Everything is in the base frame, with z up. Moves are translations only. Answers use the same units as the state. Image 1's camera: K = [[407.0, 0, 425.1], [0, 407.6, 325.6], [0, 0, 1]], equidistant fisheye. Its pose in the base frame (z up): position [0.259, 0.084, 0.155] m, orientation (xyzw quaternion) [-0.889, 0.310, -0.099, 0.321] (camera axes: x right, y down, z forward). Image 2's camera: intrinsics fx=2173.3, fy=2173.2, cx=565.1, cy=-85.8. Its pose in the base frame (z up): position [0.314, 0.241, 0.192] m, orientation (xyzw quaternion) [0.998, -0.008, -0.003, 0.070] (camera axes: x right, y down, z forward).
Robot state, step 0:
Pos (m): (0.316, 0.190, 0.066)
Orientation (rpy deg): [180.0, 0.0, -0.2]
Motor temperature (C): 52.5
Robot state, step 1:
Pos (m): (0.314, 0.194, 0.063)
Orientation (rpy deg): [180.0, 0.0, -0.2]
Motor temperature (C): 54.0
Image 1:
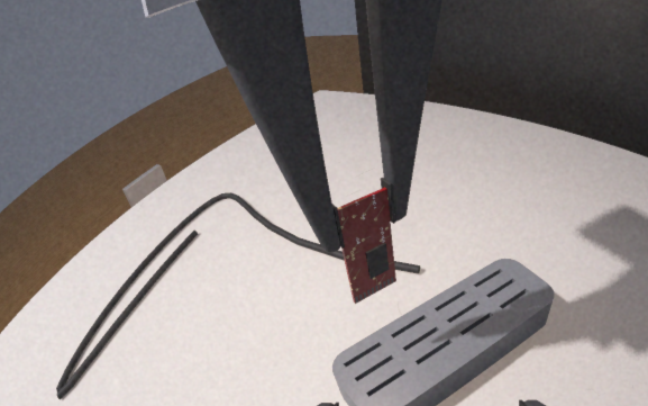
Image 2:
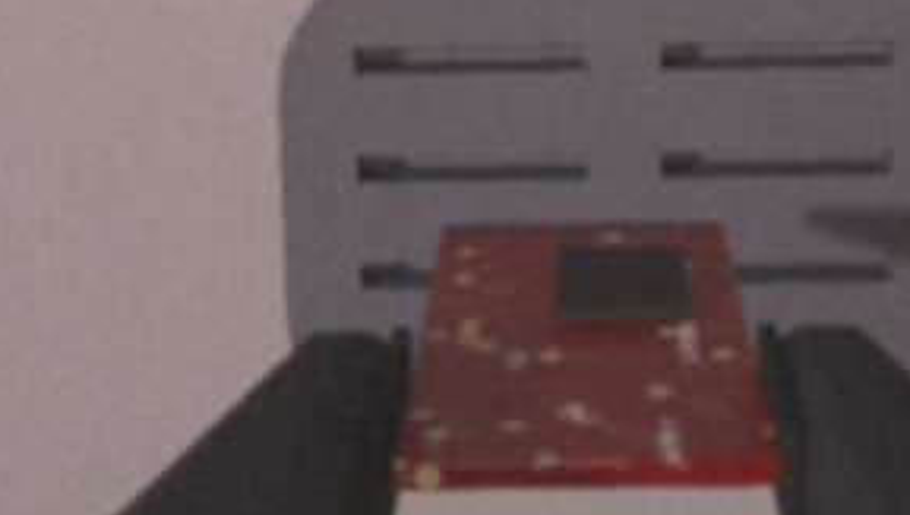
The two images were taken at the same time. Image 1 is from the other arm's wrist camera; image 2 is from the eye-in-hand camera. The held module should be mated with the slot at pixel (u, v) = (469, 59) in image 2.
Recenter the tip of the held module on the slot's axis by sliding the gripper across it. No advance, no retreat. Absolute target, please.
(0.303, 0.199, 0.063)
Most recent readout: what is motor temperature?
54.0 C
